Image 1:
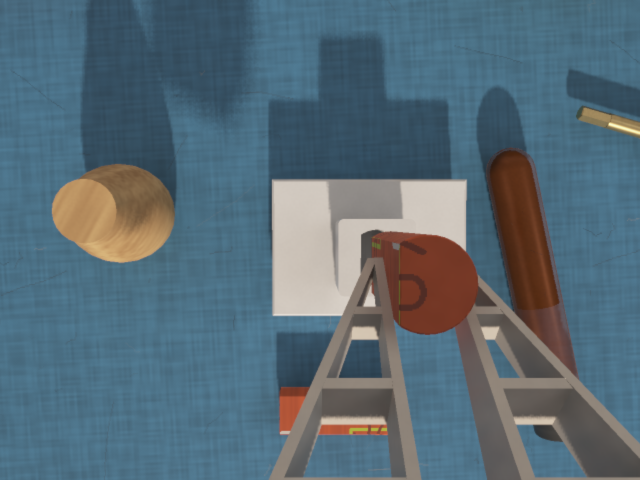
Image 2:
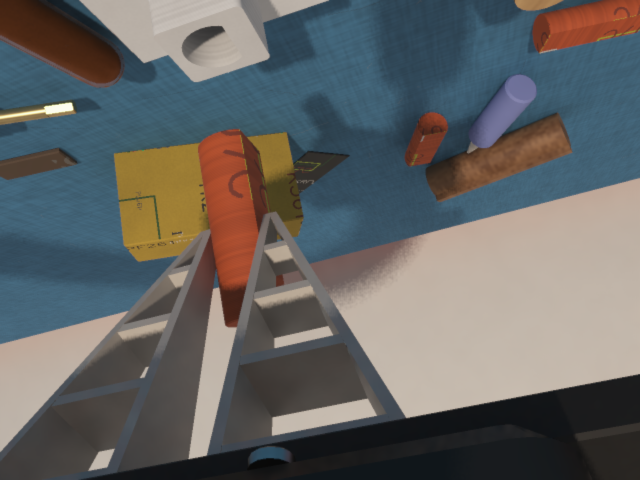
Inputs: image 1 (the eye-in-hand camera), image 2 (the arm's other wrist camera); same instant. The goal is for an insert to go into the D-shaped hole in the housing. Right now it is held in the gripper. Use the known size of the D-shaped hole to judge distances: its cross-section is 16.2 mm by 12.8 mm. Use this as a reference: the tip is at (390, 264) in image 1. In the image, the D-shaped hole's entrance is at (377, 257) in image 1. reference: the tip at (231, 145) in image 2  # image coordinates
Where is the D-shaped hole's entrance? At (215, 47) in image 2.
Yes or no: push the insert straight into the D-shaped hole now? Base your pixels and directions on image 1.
Yes. It's lined up and straight, so slide it straight in.
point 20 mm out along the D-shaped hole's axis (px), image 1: (386, 262)
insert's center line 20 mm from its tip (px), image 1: (404, 272)
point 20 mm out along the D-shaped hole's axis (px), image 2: (227, 119)
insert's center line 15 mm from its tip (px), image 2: (242, 204)
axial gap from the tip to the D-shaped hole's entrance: 26.6 mm
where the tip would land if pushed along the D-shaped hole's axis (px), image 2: (215, 47)
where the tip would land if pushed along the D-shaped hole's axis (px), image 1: (377, 257)
